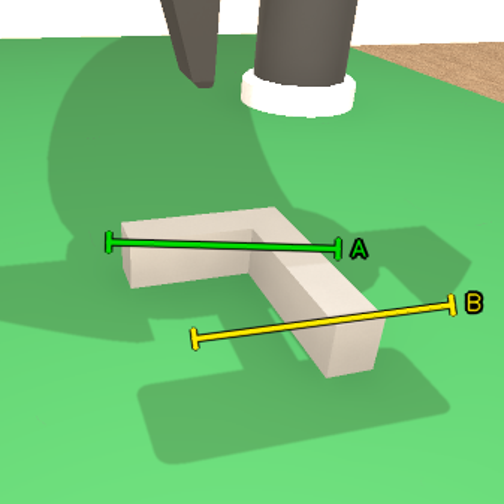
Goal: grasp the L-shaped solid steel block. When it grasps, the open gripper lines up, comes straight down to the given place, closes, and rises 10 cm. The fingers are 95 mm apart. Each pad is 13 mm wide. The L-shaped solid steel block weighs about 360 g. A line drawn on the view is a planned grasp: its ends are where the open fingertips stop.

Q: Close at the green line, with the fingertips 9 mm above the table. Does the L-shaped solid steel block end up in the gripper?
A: Yes
